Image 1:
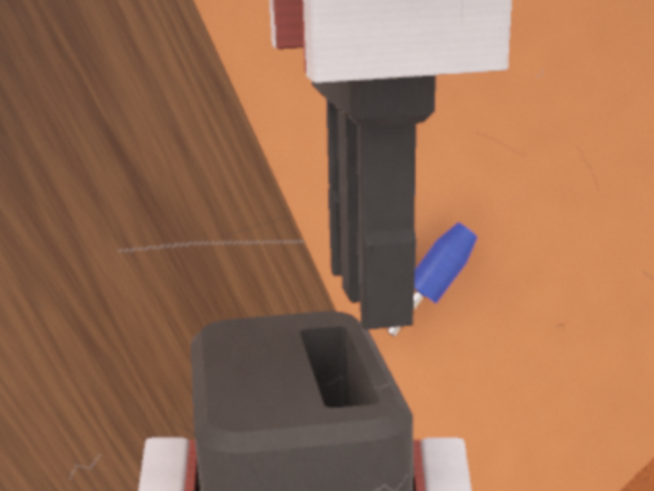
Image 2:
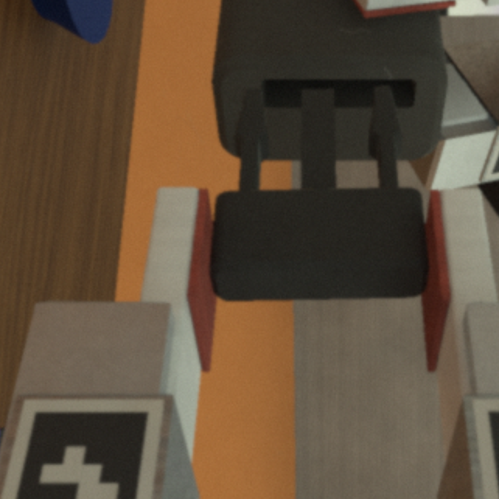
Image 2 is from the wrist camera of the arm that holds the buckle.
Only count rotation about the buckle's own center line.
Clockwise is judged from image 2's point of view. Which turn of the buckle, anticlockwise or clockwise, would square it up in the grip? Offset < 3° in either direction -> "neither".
neither
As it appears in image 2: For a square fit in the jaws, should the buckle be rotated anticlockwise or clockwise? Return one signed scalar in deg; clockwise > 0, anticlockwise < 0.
+2
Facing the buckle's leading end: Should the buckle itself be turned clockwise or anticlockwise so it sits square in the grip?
anticlockwise
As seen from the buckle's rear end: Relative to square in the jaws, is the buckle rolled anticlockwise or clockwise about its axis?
anticlockwise
